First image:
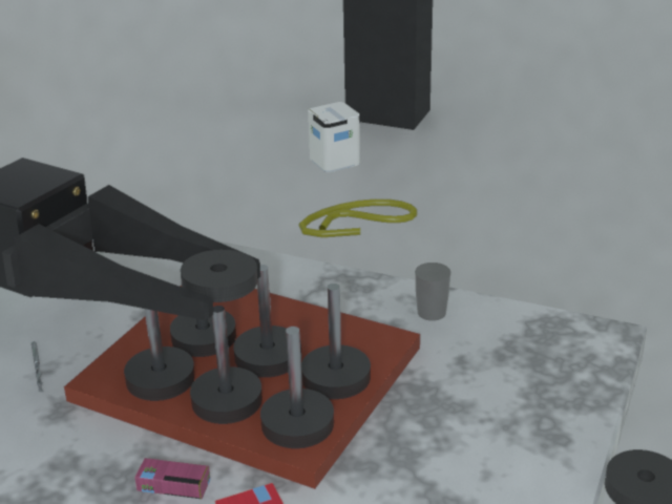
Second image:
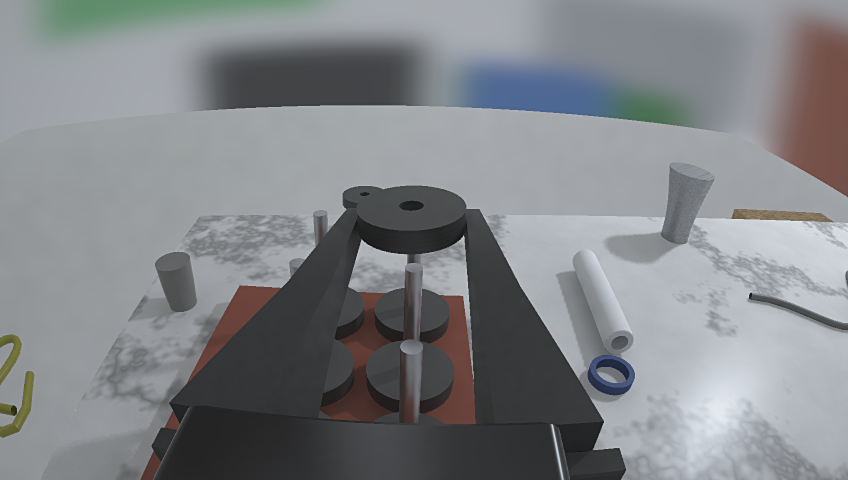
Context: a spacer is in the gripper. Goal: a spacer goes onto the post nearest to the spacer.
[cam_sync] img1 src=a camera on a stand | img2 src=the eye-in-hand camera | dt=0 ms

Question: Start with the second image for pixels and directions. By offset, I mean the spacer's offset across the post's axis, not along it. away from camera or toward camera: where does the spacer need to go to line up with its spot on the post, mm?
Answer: toward camera, 2 mm

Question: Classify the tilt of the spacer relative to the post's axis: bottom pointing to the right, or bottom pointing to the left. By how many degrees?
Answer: Right, 3.0 deg
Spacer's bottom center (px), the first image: (219, 282)
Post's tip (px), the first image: (218, 309)
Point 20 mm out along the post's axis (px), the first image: (215, 277)
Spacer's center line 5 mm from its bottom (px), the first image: (219, 274)
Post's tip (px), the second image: (414, 267)
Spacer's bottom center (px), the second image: (411, 227)
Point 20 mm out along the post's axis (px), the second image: (415, 221)
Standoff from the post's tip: 16 mm
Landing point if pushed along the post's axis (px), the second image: (410, 265)
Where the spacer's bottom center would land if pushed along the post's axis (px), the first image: (222, 308)
